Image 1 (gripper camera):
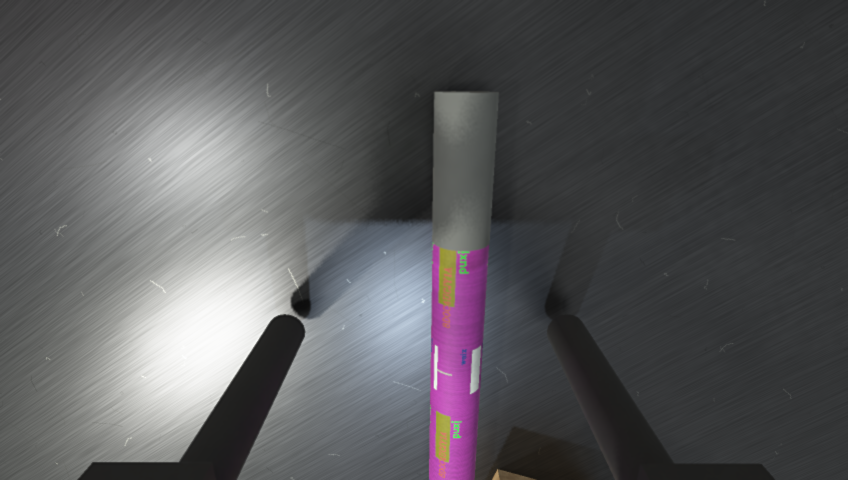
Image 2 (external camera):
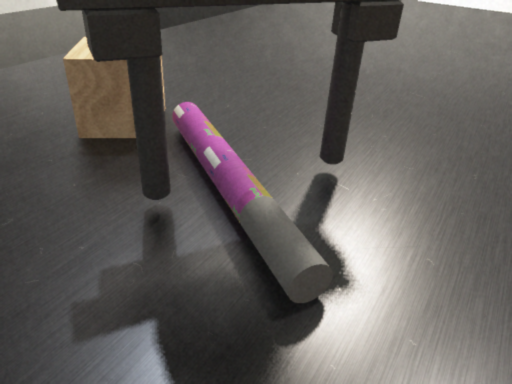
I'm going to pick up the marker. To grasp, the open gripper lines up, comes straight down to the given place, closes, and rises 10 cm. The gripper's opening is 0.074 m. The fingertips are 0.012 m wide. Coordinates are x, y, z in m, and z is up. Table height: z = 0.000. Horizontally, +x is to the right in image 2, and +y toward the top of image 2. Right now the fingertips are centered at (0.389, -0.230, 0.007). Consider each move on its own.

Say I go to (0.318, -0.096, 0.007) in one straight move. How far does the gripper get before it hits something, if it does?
About 0.066 m

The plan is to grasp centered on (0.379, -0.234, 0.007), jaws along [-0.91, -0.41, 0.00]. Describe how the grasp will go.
It's held firmly, and lifts cleanly.

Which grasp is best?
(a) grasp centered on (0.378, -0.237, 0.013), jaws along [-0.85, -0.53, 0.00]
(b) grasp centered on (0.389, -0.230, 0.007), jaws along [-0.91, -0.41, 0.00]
(b)
